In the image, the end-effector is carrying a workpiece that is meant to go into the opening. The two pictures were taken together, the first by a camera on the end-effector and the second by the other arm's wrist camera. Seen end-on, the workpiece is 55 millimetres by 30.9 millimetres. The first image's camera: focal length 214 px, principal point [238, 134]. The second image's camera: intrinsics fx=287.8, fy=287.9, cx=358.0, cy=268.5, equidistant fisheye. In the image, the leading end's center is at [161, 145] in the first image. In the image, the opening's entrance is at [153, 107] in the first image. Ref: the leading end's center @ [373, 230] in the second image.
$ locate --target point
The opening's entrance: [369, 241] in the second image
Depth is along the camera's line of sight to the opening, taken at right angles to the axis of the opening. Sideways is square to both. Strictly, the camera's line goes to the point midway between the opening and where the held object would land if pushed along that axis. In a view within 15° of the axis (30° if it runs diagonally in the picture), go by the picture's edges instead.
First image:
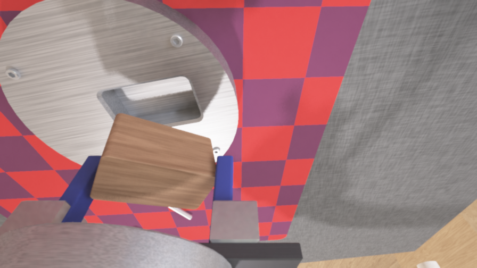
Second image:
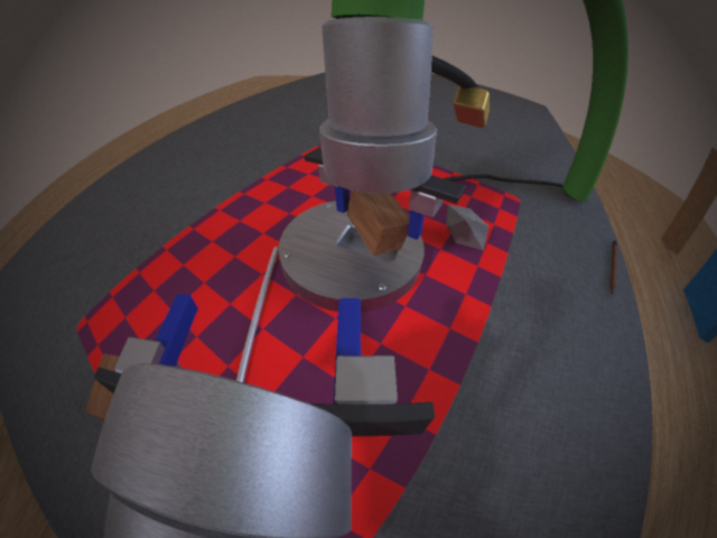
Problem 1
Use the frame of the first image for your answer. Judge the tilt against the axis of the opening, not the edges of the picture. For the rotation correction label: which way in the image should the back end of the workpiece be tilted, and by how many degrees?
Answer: Left, 8°

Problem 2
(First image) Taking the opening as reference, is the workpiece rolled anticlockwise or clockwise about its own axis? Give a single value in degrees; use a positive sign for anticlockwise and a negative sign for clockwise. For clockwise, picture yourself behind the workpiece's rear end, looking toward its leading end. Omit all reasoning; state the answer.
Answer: -41

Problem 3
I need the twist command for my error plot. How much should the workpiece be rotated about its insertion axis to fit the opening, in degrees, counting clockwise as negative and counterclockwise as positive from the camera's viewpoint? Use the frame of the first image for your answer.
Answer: 41°

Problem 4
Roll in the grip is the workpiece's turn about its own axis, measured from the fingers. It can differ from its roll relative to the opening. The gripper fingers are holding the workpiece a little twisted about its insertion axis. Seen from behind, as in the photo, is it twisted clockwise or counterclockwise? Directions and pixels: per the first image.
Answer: Clockwise

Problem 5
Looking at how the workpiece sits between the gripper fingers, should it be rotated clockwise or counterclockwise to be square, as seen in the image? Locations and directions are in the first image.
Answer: Counterclockwise

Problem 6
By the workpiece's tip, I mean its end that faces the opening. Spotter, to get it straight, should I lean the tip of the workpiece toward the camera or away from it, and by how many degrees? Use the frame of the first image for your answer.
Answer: Toward the camera, 6°

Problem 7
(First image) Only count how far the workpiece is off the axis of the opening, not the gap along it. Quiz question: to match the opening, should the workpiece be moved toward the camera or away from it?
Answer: Toward it

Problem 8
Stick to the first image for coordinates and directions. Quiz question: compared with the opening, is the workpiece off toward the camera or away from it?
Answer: Away from it

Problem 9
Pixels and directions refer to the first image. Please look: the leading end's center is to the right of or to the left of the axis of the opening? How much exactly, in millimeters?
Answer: right, 12.0 mm

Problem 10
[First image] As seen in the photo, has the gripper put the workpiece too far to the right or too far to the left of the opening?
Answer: It has put it too far to the right.

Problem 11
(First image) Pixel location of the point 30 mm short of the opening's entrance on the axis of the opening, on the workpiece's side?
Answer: [140, 138]

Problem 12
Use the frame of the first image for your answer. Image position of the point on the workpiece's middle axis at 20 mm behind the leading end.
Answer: [159, 169]

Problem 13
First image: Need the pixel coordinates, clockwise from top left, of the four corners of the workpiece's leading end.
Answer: [117, 111], [212, 138], [193, 169], [104, 152]

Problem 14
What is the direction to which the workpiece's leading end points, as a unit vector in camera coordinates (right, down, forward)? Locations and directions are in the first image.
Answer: [-0.22, -0.63, 0.74]

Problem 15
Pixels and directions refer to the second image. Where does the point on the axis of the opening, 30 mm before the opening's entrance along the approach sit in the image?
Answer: [371, 218]

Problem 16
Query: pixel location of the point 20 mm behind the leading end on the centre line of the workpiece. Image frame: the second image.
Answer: [378, 214]

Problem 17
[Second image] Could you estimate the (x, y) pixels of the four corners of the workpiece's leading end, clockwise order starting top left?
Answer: [345, 213], [374, 208], [403, 248], [372, 256]

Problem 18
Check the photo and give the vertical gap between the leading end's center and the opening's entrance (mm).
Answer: 25.8 mm

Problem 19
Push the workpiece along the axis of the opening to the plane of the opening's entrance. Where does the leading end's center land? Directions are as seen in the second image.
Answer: [371, 250]

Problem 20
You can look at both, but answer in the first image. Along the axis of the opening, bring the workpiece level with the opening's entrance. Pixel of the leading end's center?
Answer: [168, 119]

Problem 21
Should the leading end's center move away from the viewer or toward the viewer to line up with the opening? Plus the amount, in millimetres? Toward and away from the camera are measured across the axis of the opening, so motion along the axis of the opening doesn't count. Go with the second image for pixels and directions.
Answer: away, 12.8 mm

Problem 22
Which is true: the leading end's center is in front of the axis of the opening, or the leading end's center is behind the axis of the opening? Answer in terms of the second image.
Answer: in front
